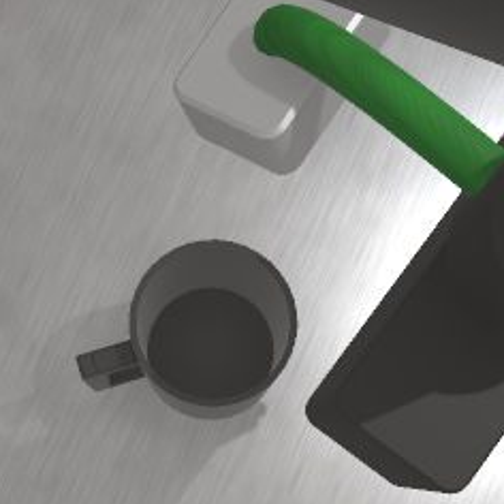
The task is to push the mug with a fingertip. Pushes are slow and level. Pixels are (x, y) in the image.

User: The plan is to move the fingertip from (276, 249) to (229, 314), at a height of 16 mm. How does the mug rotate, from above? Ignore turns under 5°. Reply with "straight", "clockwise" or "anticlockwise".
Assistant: straight
